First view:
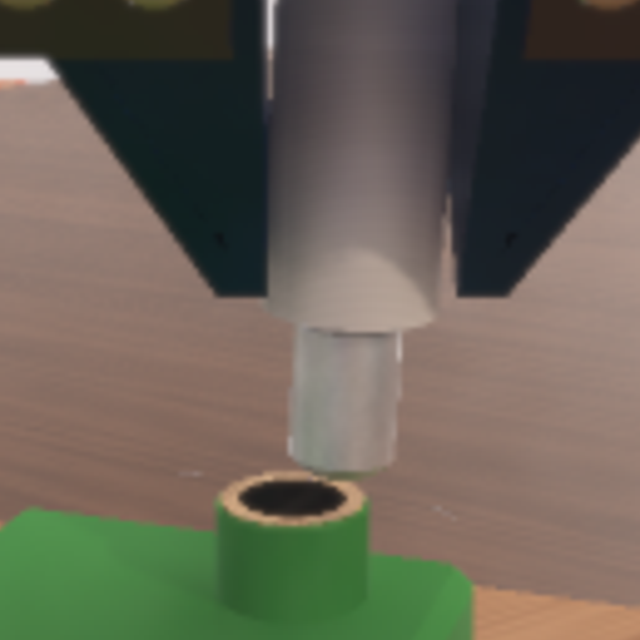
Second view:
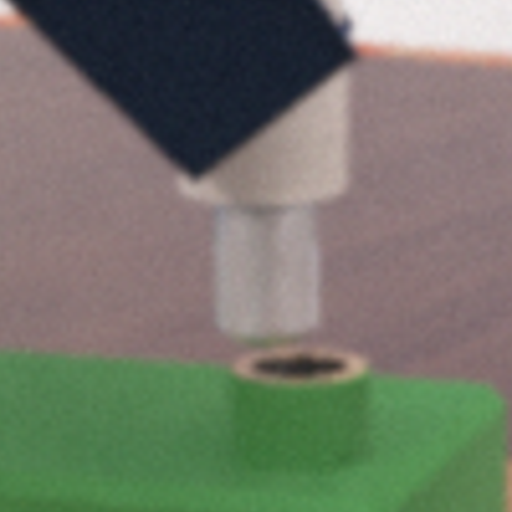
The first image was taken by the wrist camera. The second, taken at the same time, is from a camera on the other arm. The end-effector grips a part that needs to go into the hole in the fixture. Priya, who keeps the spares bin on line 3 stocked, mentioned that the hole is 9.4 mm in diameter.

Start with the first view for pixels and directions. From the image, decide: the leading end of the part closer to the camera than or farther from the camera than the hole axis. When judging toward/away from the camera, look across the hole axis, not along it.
Closer
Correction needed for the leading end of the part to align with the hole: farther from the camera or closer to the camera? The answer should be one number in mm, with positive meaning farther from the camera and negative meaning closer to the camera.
3
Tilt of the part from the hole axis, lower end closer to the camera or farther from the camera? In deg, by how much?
Farther, 1 degree
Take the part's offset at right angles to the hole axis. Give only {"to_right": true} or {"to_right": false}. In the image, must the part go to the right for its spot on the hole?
{"to_right": false}
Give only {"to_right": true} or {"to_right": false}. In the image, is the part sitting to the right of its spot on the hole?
{"to_right": true}
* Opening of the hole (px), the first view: (292, 498)
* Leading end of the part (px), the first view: (340, 467)
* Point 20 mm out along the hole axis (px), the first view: (292, 271)
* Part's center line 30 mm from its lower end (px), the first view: (360, 114)
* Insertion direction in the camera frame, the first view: [0.00, 0.98, 0.19]
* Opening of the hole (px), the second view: (299, 366)
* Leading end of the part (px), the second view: (268, 337)
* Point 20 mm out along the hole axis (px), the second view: (297, 152)
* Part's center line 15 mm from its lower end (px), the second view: (264, 175)
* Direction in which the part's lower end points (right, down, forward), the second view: [-0.01, 0.96, 0.26]
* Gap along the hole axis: 4 mm
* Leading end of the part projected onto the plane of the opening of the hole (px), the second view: (269, 377)
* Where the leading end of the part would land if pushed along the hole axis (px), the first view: (340, 509)
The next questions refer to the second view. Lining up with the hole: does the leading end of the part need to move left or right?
Right
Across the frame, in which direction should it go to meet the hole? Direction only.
right
